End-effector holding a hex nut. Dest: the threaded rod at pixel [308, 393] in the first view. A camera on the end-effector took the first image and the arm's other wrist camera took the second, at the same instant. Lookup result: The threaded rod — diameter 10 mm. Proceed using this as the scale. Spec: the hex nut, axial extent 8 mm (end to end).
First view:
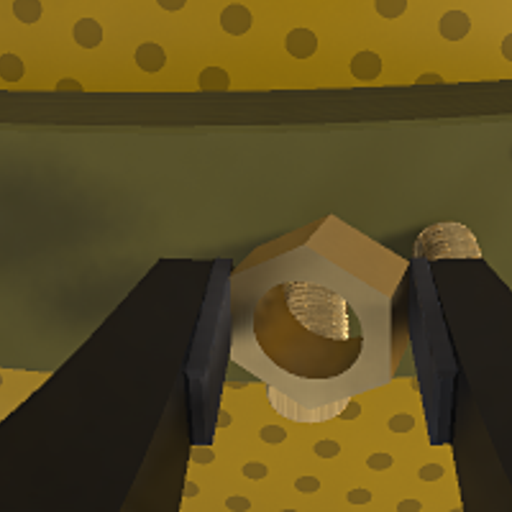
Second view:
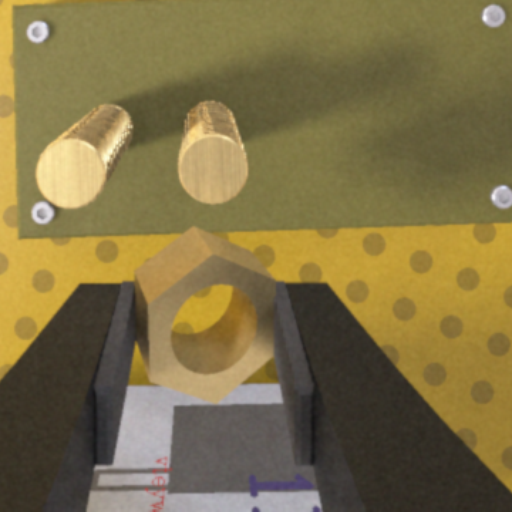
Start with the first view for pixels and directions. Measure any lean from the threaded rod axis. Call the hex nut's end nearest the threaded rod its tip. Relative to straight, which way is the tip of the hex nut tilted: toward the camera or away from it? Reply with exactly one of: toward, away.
away
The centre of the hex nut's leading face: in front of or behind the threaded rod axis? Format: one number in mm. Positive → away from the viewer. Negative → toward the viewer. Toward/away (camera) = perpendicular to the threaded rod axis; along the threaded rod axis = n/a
-16
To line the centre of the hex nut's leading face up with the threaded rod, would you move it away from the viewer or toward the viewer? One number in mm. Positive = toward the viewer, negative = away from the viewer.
-16
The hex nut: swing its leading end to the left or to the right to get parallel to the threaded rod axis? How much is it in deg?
Left, 18 degrees
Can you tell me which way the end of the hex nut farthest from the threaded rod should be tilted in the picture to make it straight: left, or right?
Right
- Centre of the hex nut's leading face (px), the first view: (333, 294)
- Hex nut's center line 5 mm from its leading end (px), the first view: (318, 315)
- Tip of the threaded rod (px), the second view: (213, 169)
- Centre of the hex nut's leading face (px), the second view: (194, 293)
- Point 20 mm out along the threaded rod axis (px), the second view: (216, 216)
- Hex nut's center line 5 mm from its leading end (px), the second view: (205, 313)
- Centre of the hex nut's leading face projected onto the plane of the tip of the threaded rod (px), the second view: (194, 284)
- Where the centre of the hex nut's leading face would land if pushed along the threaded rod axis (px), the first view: (332, 280)
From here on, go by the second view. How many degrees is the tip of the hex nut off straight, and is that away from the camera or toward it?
5°, toward the camera
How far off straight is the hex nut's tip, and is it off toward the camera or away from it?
5°, toward the camera
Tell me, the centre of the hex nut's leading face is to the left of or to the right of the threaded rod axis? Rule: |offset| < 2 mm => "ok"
Left
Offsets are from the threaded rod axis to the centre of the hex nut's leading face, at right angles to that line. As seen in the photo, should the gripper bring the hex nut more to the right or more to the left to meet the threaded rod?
It should bring it more to the right.
